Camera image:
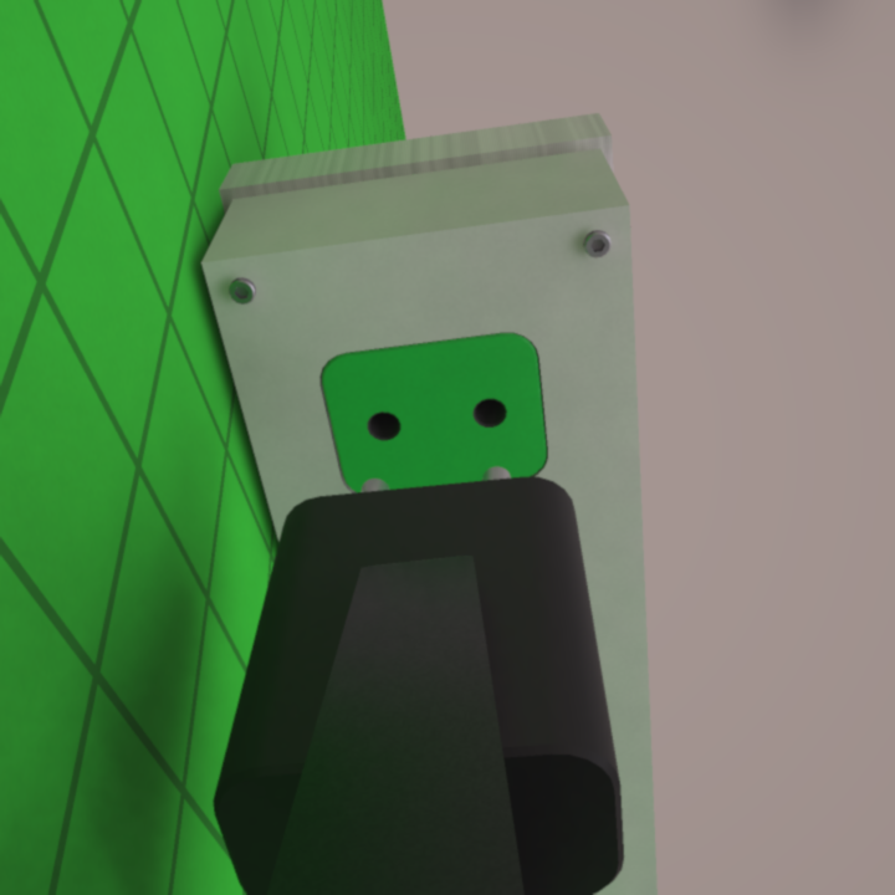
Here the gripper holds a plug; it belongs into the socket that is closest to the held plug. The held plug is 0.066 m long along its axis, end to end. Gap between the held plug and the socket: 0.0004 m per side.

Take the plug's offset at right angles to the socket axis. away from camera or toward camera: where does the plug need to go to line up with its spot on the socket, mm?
away from camera, 3 mm
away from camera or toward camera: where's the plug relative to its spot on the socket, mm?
toward camera, 3 mm
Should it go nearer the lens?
No
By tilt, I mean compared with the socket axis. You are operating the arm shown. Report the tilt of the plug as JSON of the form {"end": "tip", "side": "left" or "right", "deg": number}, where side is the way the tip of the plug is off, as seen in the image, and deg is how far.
{"end": "tip", "side": "right", "deg": 2}
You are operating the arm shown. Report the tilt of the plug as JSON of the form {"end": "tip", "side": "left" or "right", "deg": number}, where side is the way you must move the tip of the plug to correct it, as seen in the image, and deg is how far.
{"end": "tip", "side": "left", "deg": 2}
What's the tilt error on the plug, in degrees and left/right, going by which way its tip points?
2° right
